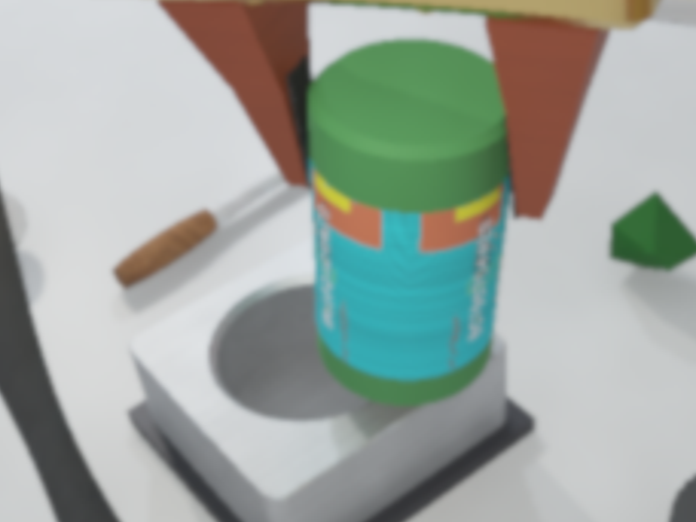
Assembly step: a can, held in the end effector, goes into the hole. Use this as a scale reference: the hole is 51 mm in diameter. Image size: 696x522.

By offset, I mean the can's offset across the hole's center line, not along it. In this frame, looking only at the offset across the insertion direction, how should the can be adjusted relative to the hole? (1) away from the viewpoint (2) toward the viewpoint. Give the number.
1
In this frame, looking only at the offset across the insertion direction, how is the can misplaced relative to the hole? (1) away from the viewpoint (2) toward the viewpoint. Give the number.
2
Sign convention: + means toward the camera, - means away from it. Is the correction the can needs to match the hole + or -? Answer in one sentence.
The correction is -.
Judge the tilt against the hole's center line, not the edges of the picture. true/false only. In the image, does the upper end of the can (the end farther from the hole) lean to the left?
false
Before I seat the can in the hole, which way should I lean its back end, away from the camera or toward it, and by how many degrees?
Away from the camera, by 2.6 degrees.
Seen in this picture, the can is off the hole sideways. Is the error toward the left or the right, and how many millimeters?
Toward the right, 24.0 mm
